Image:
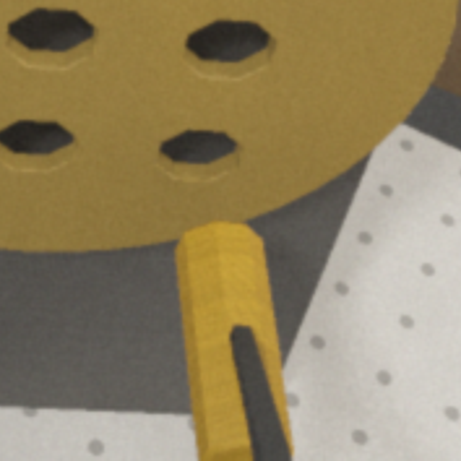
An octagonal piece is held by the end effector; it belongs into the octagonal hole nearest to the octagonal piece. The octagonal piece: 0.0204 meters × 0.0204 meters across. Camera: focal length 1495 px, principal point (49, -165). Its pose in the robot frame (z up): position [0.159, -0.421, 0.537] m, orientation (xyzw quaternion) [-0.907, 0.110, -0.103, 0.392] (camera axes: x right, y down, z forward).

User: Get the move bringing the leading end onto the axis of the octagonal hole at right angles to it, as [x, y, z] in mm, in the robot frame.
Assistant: [-3.9, 1.1, 5.5]
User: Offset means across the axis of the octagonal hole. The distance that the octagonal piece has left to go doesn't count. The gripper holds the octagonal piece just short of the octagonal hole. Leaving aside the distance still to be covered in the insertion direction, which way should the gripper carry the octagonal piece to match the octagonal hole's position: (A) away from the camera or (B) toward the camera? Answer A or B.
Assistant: B
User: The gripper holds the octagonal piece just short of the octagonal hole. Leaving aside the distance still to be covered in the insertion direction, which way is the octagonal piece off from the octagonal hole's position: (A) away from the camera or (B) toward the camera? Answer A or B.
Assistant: A
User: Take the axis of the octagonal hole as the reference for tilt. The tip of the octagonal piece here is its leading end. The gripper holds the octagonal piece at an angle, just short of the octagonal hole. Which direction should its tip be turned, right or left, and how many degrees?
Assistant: Right, 1.6 degrees
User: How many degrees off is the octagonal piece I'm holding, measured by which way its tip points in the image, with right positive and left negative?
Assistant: -1.6°
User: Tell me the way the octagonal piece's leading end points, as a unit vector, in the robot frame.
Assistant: [0.25, 0.97, 0.03]
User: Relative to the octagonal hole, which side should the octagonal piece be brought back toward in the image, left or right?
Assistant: Left
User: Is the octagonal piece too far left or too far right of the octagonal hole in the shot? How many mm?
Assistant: Right, 2.7 mm
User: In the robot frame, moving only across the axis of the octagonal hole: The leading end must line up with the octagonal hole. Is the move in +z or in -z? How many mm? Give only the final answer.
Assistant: +z, 5.5 mm
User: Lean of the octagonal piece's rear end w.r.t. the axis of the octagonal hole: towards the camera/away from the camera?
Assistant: away
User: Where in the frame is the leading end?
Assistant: (217, 240)
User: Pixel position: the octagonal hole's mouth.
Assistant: (199, 156)
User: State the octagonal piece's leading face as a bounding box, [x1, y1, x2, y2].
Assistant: [181, 220, 254, 259]
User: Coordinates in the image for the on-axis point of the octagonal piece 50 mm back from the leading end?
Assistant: (243, 434)
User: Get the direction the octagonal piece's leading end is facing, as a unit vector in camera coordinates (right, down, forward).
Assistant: [-0.04, -0.69, 0.72]
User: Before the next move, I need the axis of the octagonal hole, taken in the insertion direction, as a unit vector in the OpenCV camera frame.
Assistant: [0.00, -0.67, 0.74]
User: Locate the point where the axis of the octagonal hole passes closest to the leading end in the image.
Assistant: (205, 227)
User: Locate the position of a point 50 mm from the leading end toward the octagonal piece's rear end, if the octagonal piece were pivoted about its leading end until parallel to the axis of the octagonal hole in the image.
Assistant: (236, 432)
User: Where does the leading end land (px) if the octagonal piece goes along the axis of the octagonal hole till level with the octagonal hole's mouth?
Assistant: (210, 169)
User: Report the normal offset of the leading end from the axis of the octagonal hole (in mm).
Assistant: 6.8 mm
